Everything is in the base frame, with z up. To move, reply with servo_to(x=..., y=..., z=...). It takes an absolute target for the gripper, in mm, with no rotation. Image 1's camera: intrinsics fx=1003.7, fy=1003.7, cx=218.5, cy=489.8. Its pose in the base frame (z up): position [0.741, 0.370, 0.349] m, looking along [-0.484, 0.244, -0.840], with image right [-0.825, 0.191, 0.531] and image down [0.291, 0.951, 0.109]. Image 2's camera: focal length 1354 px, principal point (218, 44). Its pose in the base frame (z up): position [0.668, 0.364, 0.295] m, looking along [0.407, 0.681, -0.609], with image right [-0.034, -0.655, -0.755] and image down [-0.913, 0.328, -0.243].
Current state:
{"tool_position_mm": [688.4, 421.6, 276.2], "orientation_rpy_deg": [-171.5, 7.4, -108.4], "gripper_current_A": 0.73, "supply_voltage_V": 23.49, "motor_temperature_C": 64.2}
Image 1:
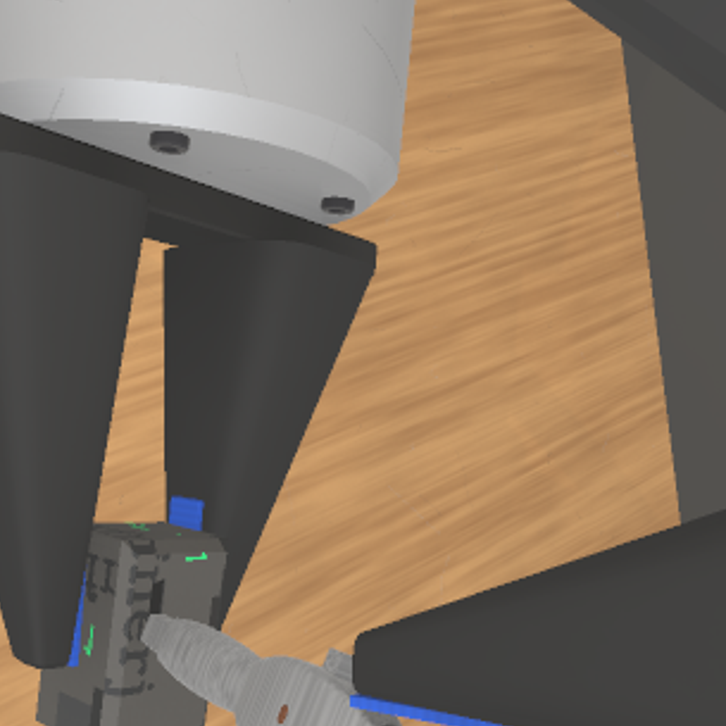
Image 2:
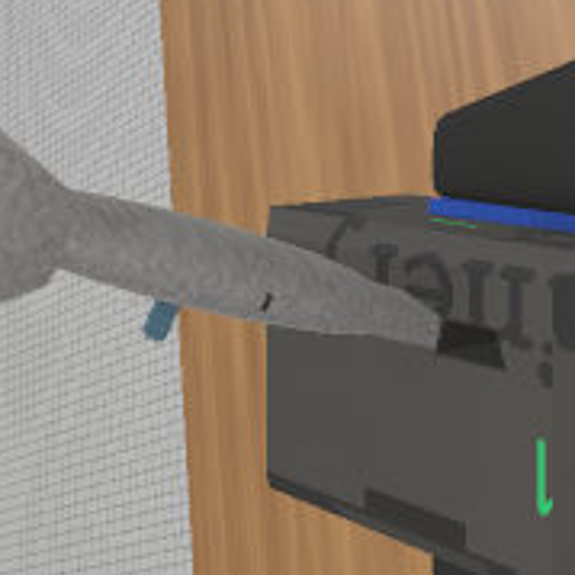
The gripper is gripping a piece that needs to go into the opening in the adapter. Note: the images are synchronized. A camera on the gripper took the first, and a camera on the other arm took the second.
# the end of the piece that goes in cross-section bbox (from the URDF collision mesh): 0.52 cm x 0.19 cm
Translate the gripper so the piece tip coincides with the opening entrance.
servo_to(x=686.2, y=418.2, z=275.5)
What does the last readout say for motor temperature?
64.2 C
